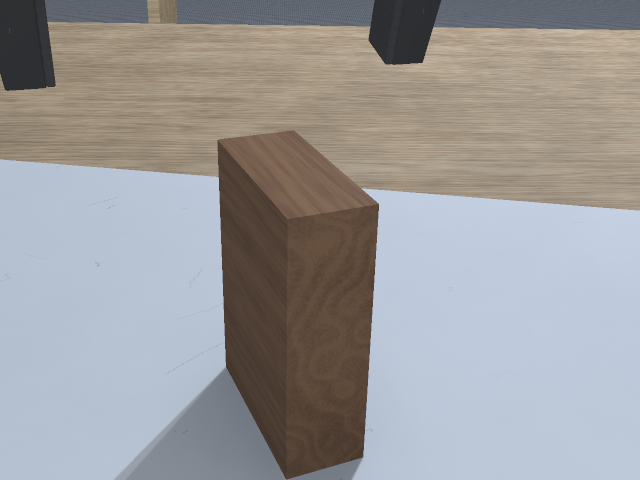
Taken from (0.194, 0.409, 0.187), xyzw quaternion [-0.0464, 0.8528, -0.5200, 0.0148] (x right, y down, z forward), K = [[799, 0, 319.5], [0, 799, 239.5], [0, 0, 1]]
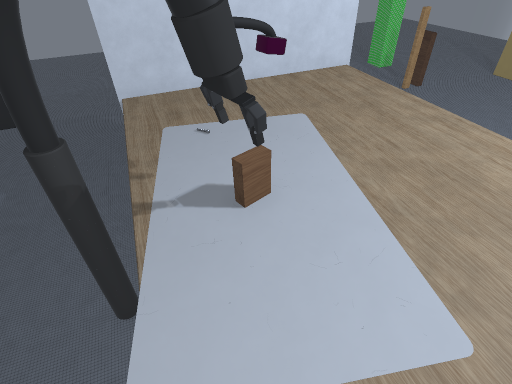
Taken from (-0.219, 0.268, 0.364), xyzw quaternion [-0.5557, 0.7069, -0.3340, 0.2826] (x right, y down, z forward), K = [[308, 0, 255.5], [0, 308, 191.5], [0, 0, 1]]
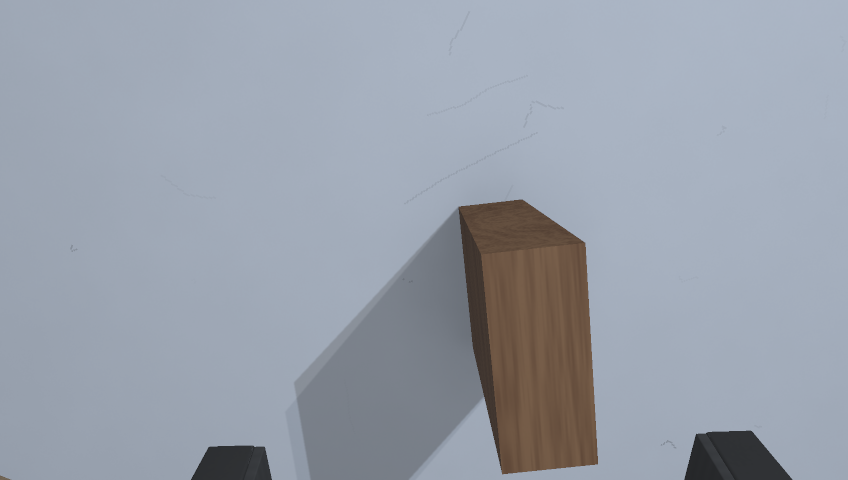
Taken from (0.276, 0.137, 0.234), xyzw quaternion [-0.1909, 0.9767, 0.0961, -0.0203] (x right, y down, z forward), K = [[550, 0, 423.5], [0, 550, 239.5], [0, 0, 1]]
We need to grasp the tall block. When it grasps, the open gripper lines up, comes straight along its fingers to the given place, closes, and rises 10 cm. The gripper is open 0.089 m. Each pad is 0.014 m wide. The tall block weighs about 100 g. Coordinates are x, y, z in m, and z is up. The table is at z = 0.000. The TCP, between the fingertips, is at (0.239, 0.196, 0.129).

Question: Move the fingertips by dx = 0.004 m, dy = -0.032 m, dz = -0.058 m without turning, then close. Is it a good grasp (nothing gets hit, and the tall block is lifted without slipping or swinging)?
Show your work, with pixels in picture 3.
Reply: Open fingertips: (343, 261) and (634, 252)
Their height above the table: 0.071 m
Way in: clear.
The fingers overlap it by 0.025 m from their tips.
Width at the pads: 0.031 m
Once gripped, the pads press on it head-on.
Weight: about 100 g
Center of mass: (514, 309)
The pads can hold that.
Answer: Yes.
